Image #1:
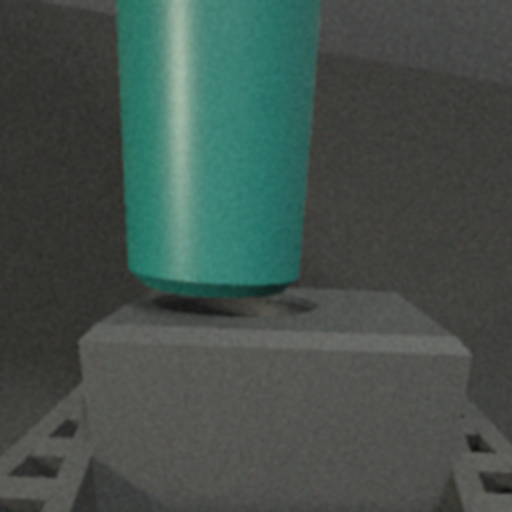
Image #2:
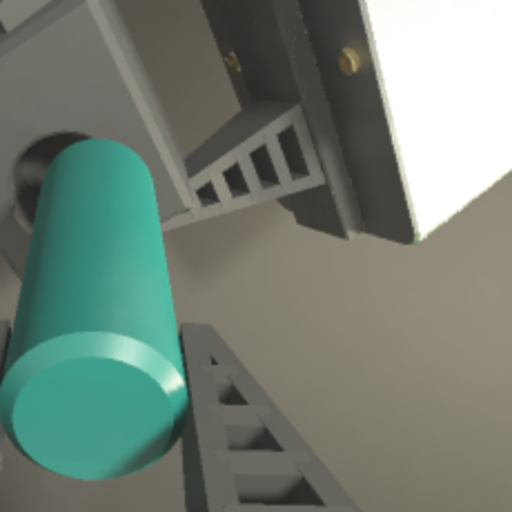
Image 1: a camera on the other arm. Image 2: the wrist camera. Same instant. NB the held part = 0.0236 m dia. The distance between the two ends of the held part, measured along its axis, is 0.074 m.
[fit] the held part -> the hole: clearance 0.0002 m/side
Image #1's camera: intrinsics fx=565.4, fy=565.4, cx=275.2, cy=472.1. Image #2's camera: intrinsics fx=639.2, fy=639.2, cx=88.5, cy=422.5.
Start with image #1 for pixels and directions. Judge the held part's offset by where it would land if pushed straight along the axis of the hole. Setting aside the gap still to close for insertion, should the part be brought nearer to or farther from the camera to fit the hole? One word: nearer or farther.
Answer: farther
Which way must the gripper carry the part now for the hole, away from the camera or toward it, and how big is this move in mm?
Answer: Away from the camera, 6 mm.
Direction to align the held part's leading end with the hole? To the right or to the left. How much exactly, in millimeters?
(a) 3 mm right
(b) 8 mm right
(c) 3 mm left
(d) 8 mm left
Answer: a
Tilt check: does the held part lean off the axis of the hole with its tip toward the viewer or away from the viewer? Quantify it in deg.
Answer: Away, 1°
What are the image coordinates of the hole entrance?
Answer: [235, 302]
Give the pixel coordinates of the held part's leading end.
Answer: [214, 285]
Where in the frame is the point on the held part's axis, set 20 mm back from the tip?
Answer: [217, 120]
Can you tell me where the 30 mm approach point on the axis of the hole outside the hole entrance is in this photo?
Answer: [236, 66]
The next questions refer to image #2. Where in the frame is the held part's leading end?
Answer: [97, 194]
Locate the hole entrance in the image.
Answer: [66, 193]
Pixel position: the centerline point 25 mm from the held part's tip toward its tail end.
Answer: [96, 246]
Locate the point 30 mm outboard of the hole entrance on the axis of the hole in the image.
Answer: [59, 261]
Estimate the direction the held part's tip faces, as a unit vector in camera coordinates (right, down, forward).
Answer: [0.02, -0.65, 0.76]
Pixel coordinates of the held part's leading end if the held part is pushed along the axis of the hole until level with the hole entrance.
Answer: [97, 188]
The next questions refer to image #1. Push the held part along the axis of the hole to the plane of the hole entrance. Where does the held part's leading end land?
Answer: [215, 308]
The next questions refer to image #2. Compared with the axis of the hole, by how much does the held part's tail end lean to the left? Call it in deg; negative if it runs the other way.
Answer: 0
